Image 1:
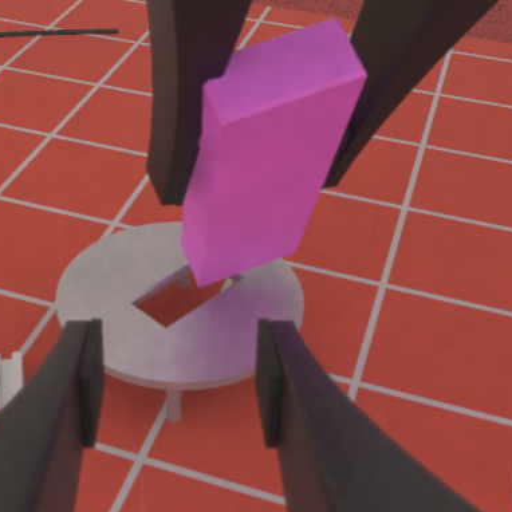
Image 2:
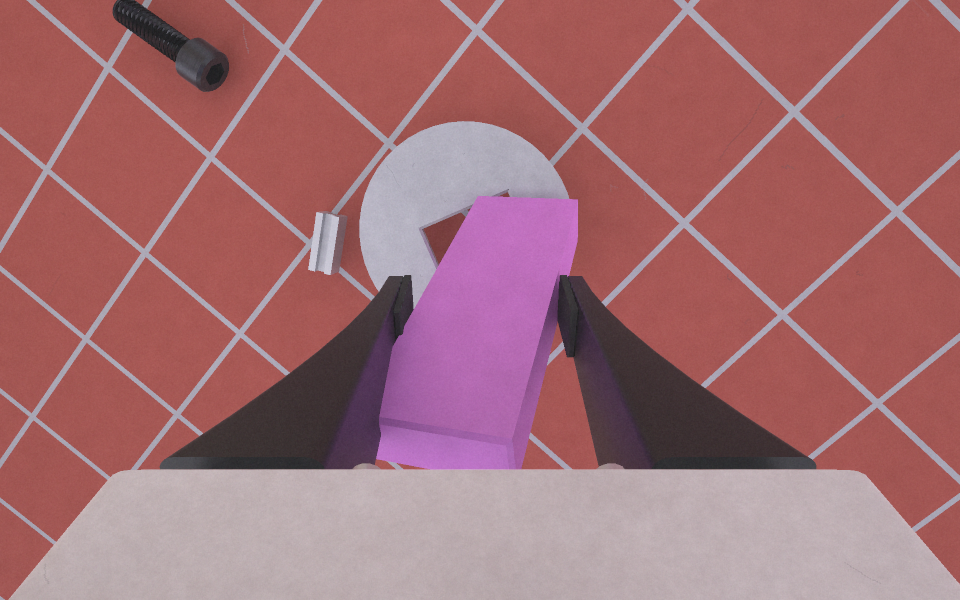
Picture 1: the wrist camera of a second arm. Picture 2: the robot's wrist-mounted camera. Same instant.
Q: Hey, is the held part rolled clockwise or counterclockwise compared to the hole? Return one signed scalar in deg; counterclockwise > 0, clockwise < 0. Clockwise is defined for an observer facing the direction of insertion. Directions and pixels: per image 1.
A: -22
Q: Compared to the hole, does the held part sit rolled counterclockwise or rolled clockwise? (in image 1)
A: Clockwise
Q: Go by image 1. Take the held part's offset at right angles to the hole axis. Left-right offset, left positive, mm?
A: -17.5 mm
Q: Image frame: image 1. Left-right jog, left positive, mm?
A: 17.5 mm
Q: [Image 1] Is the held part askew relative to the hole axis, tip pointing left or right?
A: Left
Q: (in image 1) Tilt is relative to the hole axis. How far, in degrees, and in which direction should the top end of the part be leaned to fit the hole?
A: 2° to the left
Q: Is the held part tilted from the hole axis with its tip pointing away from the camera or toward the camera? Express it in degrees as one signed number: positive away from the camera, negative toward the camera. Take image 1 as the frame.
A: 30
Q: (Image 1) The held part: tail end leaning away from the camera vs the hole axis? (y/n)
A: No
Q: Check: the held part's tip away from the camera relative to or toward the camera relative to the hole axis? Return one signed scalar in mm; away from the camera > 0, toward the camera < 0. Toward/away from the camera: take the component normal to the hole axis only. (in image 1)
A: 15.5
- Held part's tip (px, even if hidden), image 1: (237, 250)
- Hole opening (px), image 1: (186, 289)
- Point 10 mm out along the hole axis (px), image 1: (187, 266)
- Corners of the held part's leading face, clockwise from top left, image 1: (185, 248), (273, 216), (290, 251), (200, 284)
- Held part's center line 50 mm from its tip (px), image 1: (253, 183)
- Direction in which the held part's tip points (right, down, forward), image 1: [-0.02, 0.27, 0.96]
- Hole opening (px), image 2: (472, 231)
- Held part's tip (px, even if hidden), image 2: (528, 216)
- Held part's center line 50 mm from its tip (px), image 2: (496, 298)
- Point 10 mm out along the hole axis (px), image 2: (469, 233)
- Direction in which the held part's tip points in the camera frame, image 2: [0.27, -0.63, 0.73]
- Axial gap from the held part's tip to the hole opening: 6.8 mm
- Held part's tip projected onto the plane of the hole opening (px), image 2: (528, 215)
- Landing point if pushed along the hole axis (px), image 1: (236, 265)
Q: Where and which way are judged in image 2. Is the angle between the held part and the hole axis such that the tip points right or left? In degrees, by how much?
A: Right, 10 degrees
